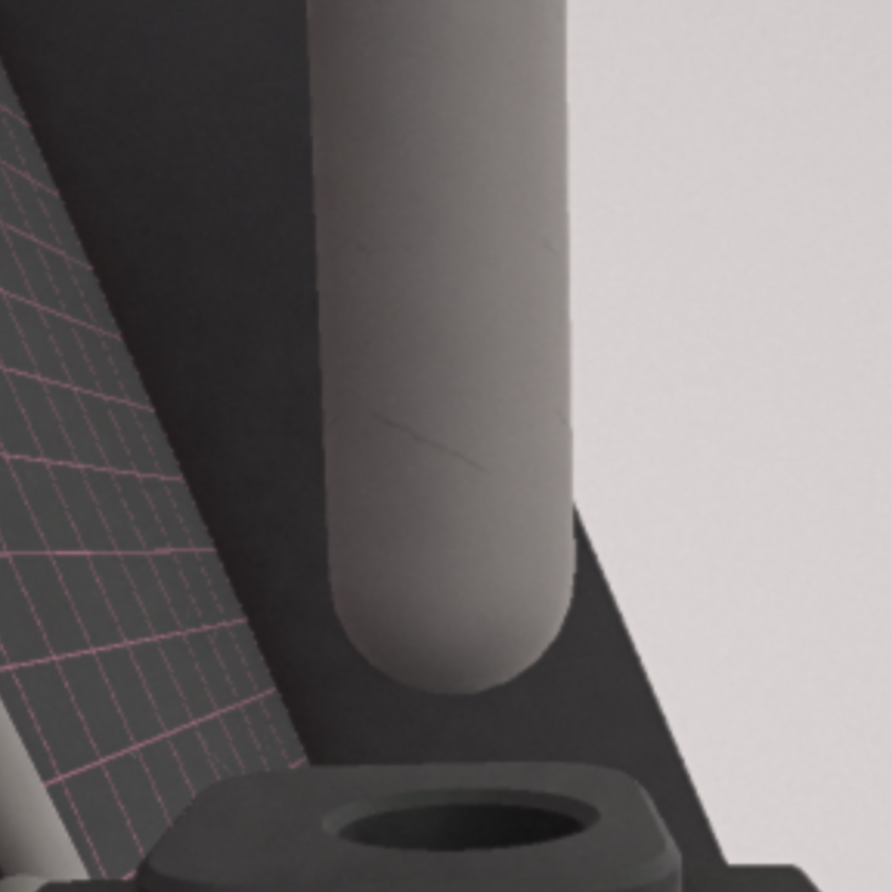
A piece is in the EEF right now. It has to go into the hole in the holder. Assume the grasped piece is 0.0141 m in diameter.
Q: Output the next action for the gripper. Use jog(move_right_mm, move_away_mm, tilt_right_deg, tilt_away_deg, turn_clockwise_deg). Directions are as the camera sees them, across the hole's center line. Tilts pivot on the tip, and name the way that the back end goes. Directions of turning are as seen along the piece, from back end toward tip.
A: jog(0.1, 0.0, 0, 0, 0)
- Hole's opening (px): (460, 816)
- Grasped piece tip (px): (454, 691)
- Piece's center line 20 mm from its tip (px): (445, 338)
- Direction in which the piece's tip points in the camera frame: [0.03, 0.99, 0.16]
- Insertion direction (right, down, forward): [0.03, 0.99, 0.16]
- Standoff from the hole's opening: 7.5 mm
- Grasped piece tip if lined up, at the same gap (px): (457, 690)
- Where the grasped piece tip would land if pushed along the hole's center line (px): (458, 817)
